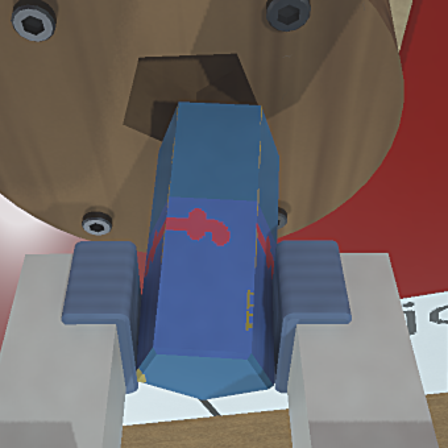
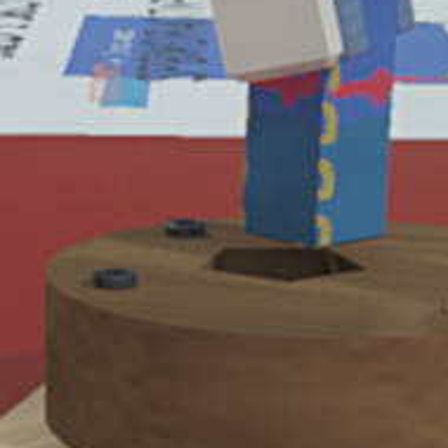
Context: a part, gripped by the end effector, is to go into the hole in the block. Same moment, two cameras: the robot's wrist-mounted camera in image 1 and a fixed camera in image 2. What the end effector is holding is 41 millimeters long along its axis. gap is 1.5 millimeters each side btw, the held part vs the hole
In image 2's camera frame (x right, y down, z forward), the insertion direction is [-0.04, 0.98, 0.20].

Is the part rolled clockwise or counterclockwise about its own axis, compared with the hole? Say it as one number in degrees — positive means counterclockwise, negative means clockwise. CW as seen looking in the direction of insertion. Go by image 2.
-2

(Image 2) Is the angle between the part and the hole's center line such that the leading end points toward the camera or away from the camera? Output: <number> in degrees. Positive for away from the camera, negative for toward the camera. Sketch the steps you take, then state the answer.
If it were straight, the part would be seen about 78° from end-on
It's seen about 74° from end-on
Its tail end leans 78 - 74 = 4° toward the camera, so its leading end points away from the camera
Final answer: 4

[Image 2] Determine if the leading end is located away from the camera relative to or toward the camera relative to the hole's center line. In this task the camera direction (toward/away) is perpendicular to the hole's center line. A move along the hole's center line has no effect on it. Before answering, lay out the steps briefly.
Image 2: leading end at (311, 229), hole at (281, 263)
Image 1: leading end at (219, 137), hole at (191, 105)
Let g be the gap along the axis, d the offset away from image 2's camera, and s the offset to the right in image 2
s ≈ 4.1 mm
In image 2 it looks 4.7 mm out along the axis: 0.98 g + 0.22 d = 4.7
In image 1 it looks 4.5 mm across the axis (right is positive): 0.96 d + 0.29 s = 4.5
Solving: g = 4.0 mm, d = 3.4 mm
Final answer: away

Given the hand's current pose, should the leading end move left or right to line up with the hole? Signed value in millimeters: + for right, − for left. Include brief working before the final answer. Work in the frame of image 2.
Leading end at (311, 229), hole at (281, 263)
Gap along the axis ≈ 4.1 mm
Pushed straight in, it lands at (310, 258)
Its miss has a component of 29.3 px right
Scale that way ≈ 7.19 px/mm
Offset = 29.3 / 7.19 = 4.1 mm
Final answer: -4.1

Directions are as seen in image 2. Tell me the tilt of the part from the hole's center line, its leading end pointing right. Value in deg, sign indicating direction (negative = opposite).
-1
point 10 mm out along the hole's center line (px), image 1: (191, 153)
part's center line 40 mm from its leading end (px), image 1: (202, 371)
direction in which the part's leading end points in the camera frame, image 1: [0.07, -0.90, 0.42]
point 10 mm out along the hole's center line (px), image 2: (282, 192)
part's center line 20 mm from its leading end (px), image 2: (318, 90)
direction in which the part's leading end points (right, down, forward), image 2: [-0.07, 0.96, 0.28]
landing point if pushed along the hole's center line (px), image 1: (219, 118)

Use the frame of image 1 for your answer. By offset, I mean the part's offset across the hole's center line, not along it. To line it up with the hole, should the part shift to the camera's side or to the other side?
the camera's side

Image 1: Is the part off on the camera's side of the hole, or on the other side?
the other side

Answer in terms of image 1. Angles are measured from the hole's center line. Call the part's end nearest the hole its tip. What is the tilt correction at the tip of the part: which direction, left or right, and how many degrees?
Left, 4°

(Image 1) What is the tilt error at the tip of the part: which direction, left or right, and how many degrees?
Right, 4°
